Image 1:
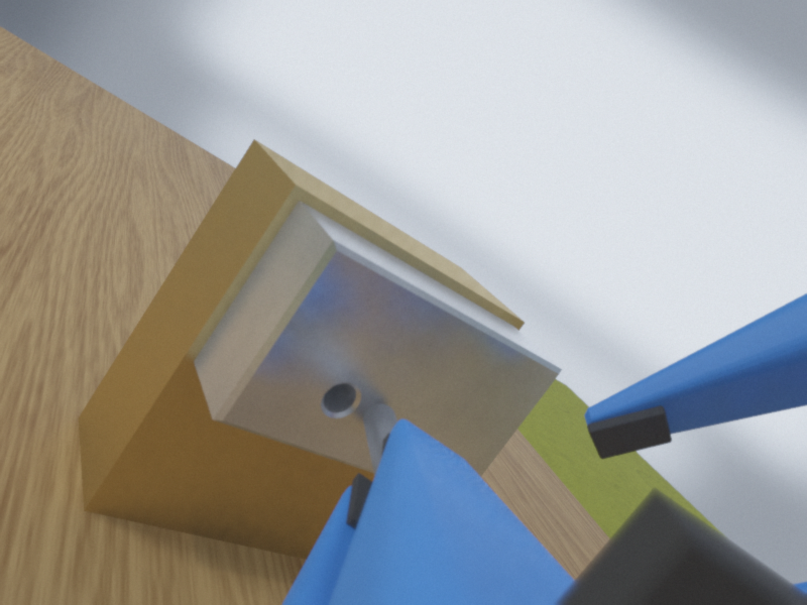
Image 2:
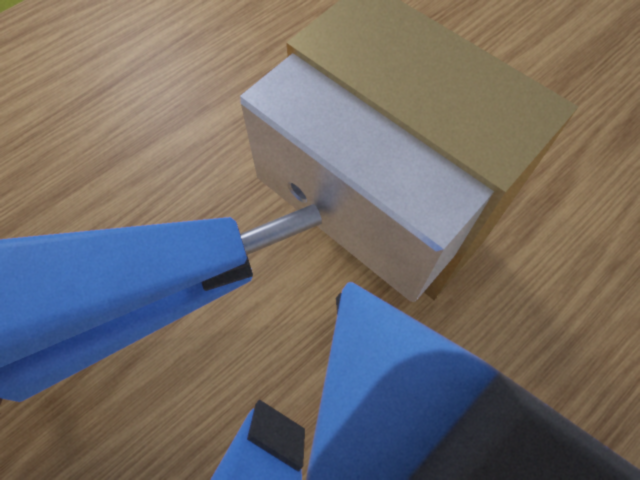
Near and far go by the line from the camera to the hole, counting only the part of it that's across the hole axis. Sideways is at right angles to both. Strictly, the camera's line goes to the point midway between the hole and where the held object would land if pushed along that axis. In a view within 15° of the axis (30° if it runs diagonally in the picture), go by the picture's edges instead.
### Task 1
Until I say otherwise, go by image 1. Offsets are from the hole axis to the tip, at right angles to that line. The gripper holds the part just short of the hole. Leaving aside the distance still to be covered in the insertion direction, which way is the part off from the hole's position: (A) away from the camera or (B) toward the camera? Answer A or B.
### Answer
A

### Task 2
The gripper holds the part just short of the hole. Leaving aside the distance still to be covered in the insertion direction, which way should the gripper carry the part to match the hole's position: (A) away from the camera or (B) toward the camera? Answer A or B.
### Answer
B

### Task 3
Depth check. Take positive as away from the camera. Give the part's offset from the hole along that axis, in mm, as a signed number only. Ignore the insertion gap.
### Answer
+10

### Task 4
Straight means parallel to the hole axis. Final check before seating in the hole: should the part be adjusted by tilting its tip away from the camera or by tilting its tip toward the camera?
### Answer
It should be adjusted by tilting its tip 21° toward the camera.

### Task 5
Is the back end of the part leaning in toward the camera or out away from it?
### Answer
toward

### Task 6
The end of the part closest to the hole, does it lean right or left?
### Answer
It leans right.

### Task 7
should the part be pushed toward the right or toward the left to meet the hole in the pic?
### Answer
toward the left
